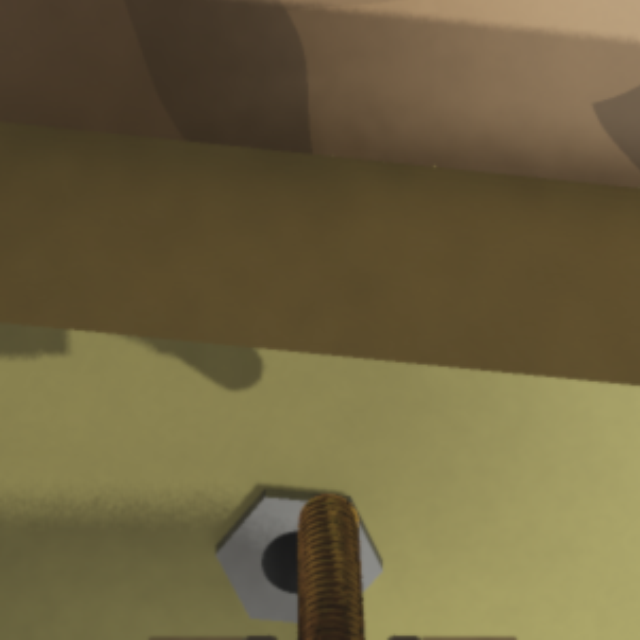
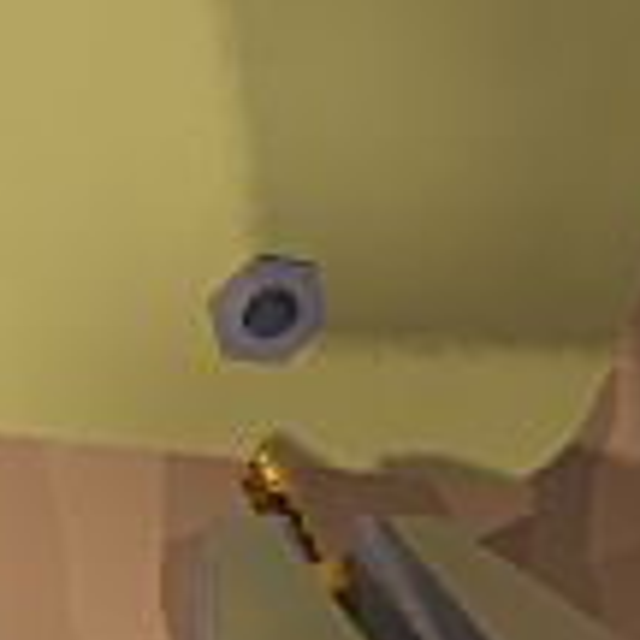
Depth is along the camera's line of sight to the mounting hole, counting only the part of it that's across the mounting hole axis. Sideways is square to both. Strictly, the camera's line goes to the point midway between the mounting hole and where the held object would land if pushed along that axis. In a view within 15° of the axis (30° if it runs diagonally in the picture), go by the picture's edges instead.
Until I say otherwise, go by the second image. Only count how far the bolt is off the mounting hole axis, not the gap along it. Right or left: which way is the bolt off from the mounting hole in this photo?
It's off to the left.
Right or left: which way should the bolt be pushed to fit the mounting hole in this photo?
It should be pushed to the right.
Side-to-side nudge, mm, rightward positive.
7.9 mm
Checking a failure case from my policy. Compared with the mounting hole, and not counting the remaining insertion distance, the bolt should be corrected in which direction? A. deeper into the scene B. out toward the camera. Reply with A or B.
B
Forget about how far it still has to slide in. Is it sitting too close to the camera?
No
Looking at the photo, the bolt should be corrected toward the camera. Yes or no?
Yes
